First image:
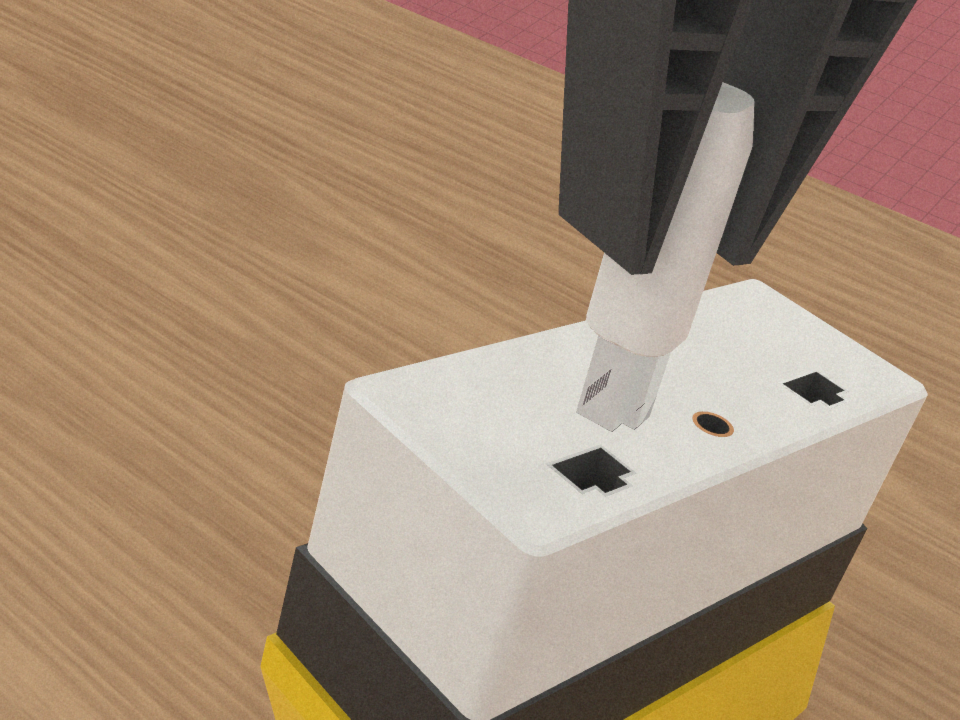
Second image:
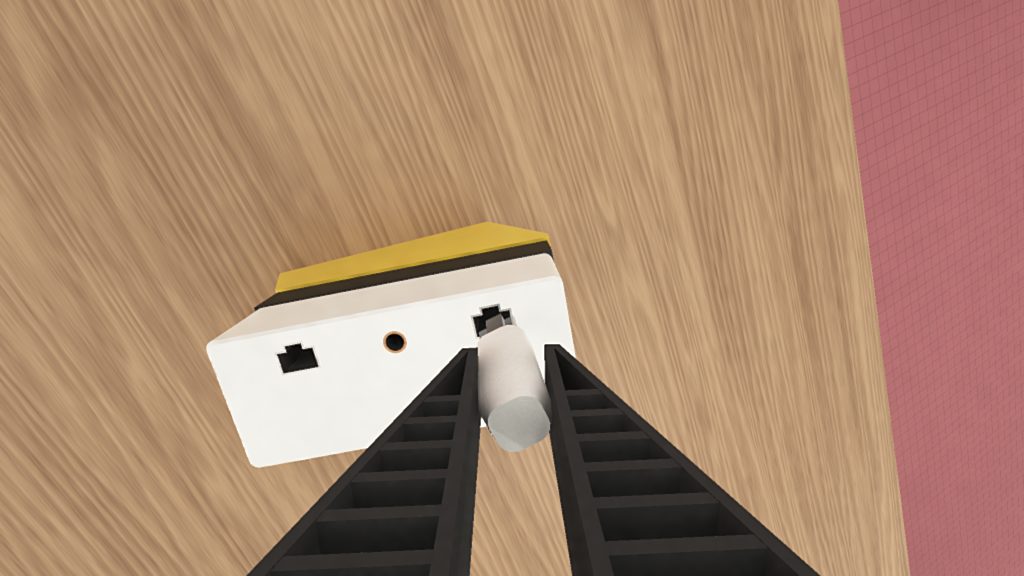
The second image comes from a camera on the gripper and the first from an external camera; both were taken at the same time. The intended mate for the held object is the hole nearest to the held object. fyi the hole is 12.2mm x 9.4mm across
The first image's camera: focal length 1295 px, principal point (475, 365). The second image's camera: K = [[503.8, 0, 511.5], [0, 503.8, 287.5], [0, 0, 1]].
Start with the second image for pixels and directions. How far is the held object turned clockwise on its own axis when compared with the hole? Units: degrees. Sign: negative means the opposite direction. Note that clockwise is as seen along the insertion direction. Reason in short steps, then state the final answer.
Across its tip, its midline runs from (484, 341) to (518, 324)
Matched to the hole, that would run from (482, 336) to (520, 328)
So it's rolled about 15° counterclockwise
Answer: -15

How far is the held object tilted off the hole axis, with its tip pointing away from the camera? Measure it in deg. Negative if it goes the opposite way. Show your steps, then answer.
If it were straight, the held object would be seen about 21° from end-on
It's seen about 20° from end-on
Its back end leans 21 - 20 = 1° towards the camera, so its tip points away from the camera
Answer: 1

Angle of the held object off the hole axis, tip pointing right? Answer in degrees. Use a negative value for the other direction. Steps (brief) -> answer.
Tip at (501, 332)
50 mm back along its center line: (517, 416)
If it were straight, that would be at (500, 420)
The difference has a component of 16.7 px right
At about 4.91 px/mm, that's 16.7 / 4.91 = 3.4 mm
Its back end leans asin(3.4 / 50) = 4° that way, so its tip points left
Answer: -4

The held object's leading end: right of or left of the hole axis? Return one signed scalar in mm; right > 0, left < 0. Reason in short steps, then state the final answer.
Tip at (501, 332), hole at (493, 323)
Gap along the axis ≈ 14.0 mm
Pushed straight in, it lands at (501, 317)
Its miss has a component of 8.1 px right
Scale that way ≈ 3.06 px/mm
Offset = 8.1 / 3.06 = 2.6 mm
Answer: 2.6

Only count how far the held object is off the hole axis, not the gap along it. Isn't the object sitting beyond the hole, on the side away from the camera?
No
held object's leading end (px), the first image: (611, 408)
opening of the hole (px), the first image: (591, 468)
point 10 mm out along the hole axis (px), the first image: (609, 419)
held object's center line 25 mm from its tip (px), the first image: (654, 271)
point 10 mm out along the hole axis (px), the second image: (492, 334)
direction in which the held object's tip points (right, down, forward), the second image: [-0.09, -0.26, 0.96]
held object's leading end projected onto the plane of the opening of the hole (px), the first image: (585, 478)
